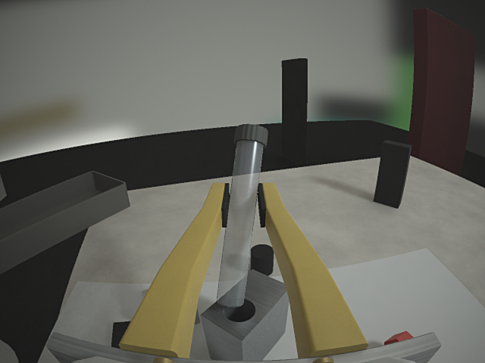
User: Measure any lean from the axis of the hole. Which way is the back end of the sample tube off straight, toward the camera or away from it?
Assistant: Away from the camera, by 31°.
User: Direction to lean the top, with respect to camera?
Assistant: Toward the camera.
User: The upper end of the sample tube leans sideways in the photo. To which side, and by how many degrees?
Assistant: Right, 11°
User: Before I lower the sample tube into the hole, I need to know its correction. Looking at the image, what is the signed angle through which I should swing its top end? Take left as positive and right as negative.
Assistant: 11°
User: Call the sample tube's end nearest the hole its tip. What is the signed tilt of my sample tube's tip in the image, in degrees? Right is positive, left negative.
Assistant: -11°
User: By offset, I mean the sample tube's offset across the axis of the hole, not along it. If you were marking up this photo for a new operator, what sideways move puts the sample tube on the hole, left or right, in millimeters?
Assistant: Right, 5.3 mm
